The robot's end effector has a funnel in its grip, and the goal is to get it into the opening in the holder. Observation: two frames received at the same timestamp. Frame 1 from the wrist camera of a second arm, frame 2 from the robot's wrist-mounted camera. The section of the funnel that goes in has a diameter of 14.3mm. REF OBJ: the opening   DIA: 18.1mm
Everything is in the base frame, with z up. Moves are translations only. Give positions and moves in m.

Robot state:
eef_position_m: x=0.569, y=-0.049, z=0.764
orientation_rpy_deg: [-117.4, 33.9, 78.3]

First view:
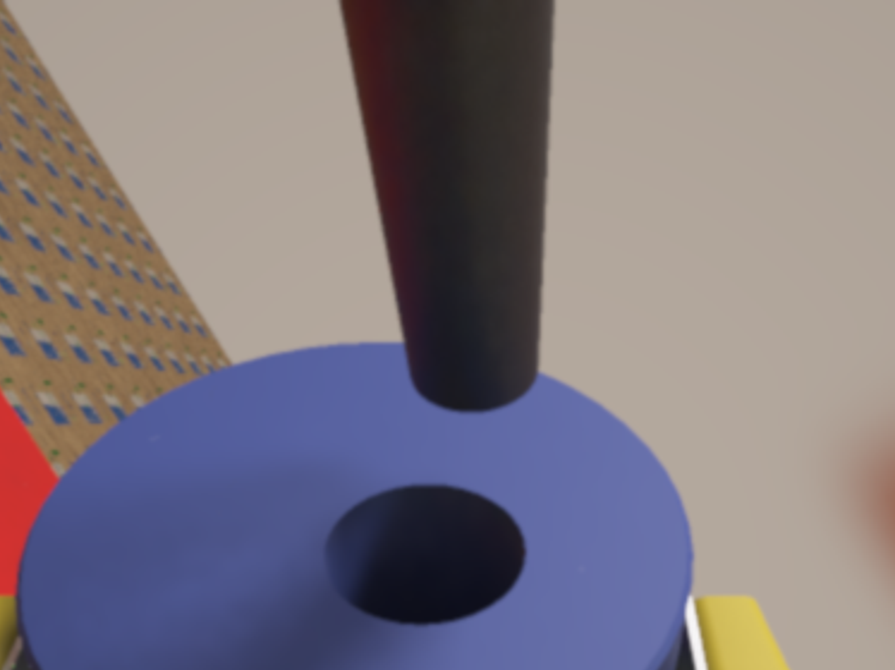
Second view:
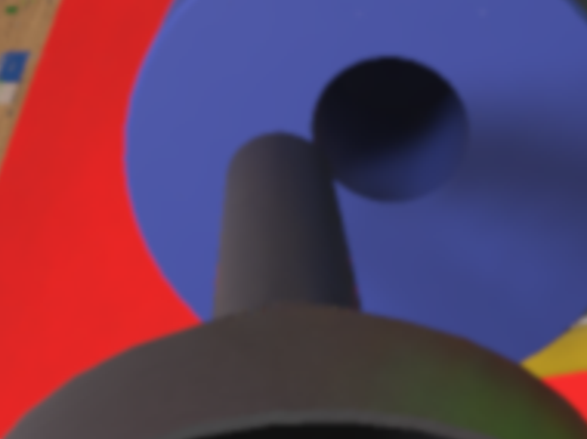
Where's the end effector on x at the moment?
0.569
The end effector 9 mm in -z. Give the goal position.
x=0.569, y=-0.049, z=0.755
